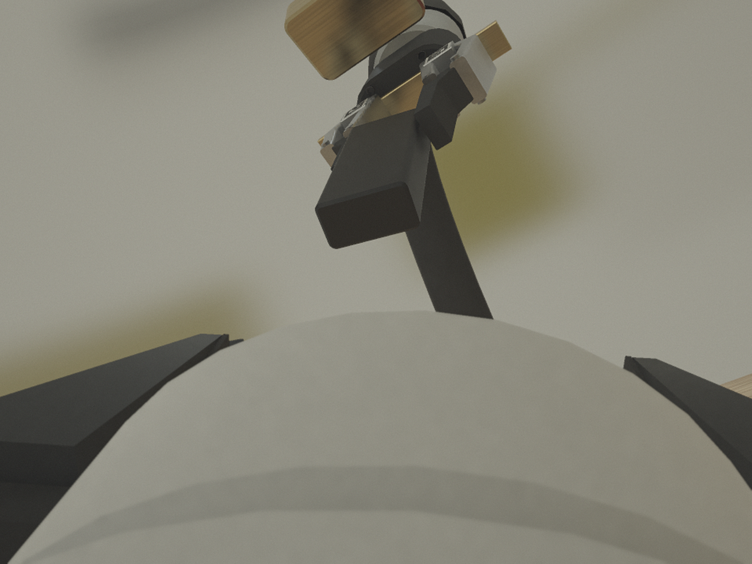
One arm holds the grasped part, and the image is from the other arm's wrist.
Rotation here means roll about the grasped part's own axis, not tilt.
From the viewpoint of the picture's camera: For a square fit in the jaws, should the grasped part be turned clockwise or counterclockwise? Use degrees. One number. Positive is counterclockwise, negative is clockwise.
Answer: 16
